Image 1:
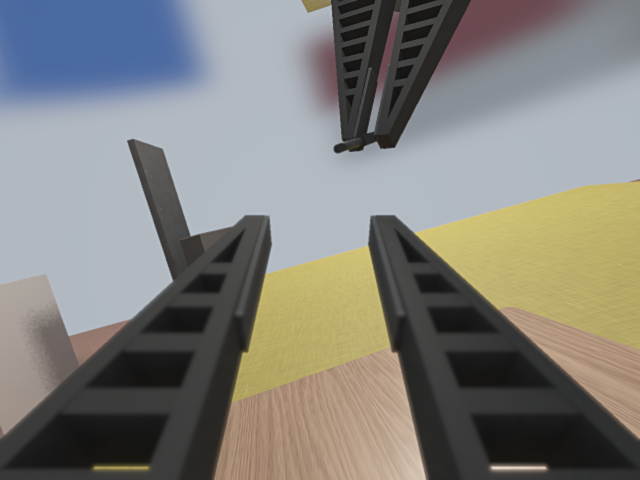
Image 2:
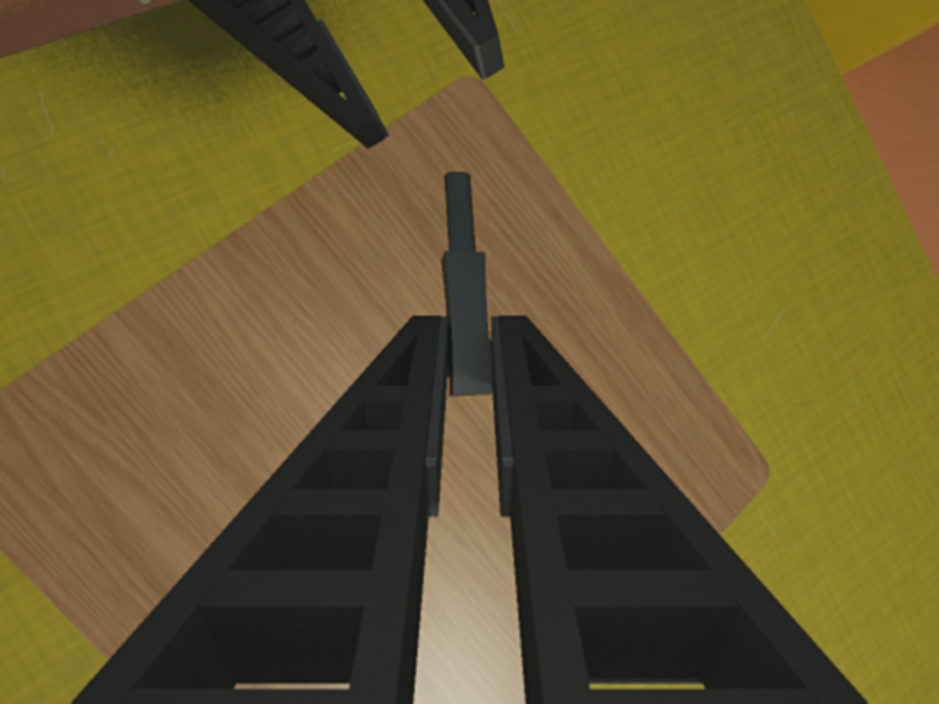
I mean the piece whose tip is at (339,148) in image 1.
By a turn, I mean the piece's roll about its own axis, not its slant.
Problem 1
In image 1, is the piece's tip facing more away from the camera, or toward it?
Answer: toward
